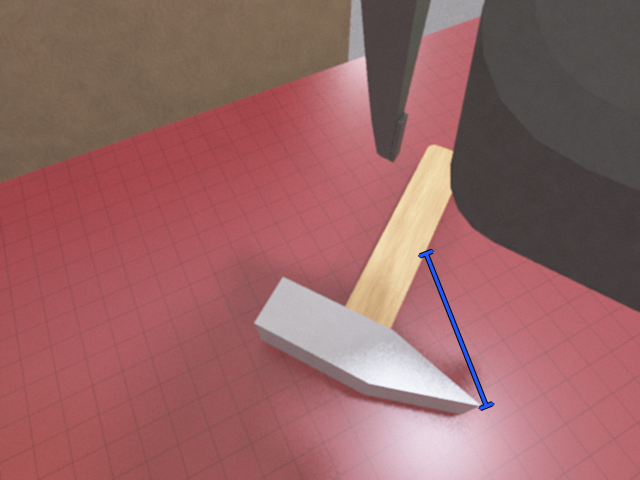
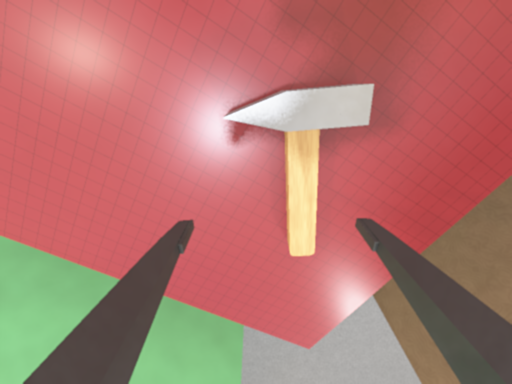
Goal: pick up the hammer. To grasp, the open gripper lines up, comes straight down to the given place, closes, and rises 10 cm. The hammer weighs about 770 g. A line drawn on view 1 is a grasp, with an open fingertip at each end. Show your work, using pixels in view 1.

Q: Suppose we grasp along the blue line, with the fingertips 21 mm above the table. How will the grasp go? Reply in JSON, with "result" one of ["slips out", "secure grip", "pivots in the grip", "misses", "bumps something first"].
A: Open fingertips: (426, 253) and (486, 406)
Way in: a finger hits the hammer at (422, 252).
Answer: {"result": "bumps something first"}
